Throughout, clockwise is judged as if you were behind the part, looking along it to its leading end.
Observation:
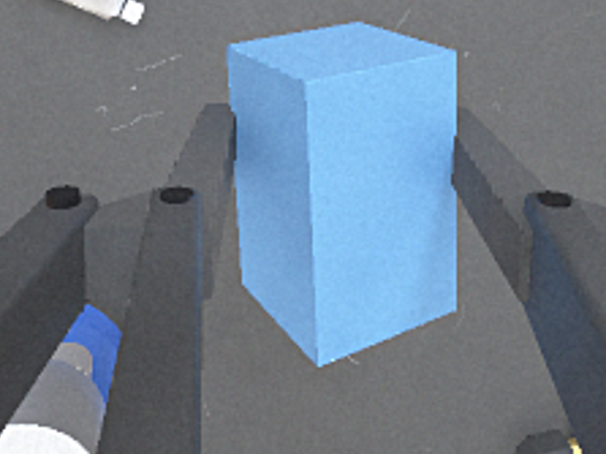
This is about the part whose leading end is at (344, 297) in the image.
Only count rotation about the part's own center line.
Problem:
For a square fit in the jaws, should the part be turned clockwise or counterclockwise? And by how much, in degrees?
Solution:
28° clockwise
